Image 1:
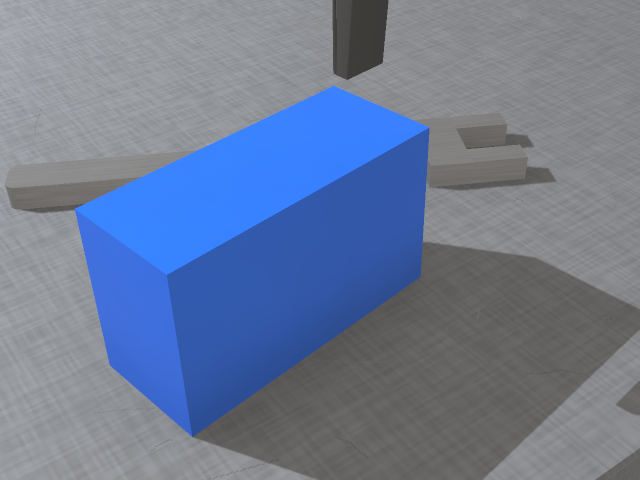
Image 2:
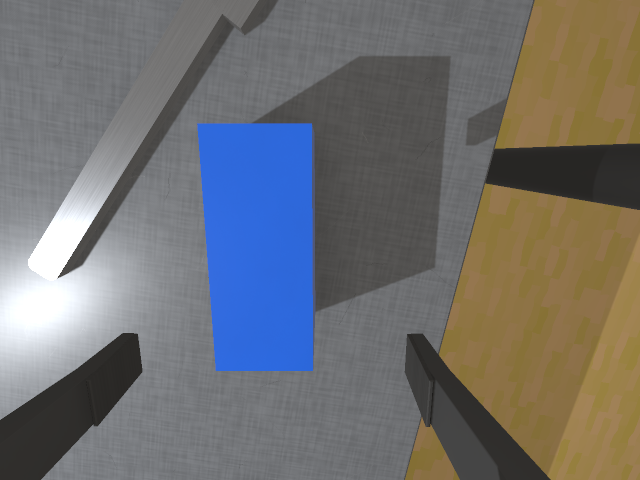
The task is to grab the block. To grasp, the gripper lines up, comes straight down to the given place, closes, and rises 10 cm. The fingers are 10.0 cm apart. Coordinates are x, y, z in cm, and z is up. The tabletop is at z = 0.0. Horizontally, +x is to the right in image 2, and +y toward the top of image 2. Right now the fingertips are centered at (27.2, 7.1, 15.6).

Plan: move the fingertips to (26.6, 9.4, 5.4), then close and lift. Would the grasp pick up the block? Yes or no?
Yes

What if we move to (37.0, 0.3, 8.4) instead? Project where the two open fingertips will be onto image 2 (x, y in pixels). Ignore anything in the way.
(368, 389) and (531, 389)

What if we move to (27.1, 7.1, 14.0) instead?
(155, 332) and (393, 332)

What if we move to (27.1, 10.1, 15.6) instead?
(128, 275) and (407, 275)
